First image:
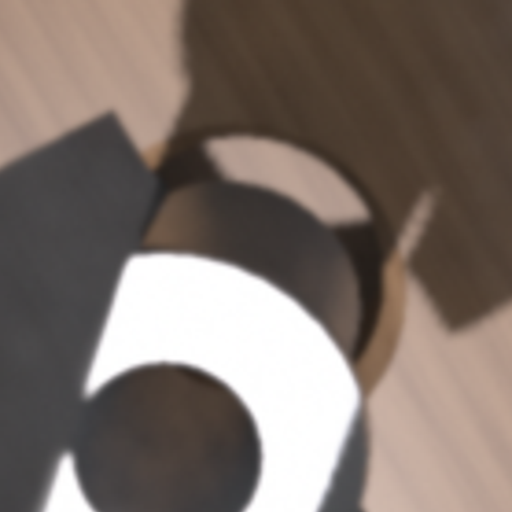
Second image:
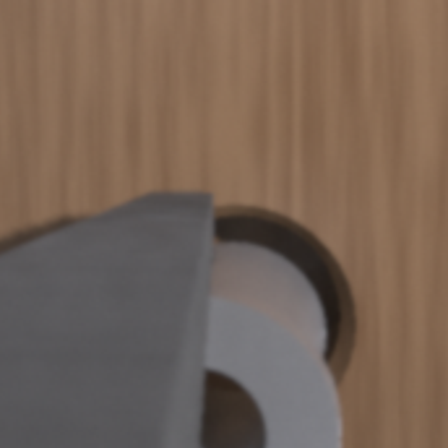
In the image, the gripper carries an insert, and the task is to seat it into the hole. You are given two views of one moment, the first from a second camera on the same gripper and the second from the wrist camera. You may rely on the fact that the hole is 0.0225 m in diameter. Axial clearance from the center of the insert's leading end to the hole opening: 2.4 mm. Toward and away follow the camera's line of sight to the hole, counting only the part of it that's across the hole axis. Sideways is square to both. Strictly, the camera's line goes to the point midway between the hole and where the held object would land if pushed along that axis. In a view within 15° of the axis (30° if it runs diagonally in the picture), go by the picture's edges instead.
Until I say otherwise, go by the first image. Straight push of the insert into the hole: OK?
Yes. It's lined up and straight, so push it straight in.
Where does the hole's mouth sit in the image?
[238, 290]
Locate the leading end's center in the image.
[231, 306]
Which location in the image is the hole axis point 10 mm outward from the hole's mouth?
[210, 355]
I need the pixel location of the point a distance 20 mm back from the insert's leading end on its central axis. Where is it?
[168, 453]
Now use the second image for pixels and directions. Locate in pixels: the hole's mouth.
[237, 322]
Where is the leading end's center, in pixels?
[234, 332]
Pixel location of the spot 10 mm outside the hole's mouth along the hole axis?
[220, 368]
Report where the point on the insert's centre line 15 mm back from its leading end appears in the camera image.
[207, 405]
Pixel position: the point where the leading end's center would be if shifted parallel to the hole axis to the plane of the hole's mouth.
[238, 321]
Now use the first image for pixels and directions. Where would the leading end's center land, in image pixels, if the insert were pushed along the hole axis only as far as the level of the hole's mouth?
[237, 291]
